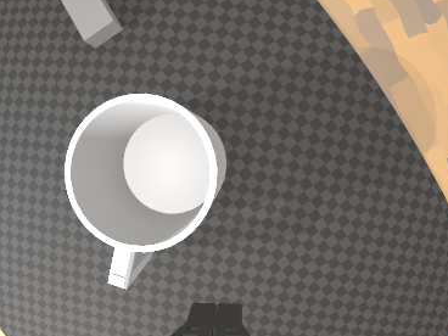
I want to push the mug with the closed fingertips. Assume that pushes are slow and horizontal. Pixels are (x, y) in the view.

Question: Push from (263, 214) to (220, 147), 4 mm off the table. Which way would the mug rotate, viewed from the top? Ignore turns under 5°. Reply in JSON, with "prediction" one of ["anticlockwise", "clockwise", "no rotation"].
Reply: {"prediction": "anticlockwise"}
